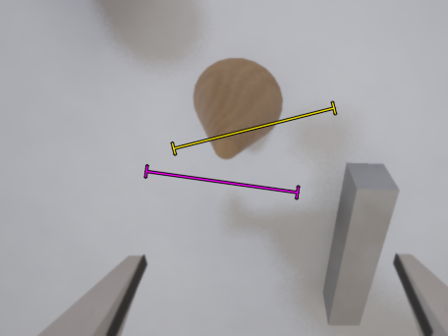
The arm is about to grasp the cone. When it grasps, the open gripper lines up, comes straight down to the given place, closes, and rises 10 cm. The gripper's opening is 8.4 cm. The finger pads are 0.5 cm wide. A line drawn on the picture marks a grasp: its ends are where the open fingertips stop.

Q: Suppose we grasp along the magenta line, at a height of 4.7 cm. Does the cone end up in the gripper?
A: No.
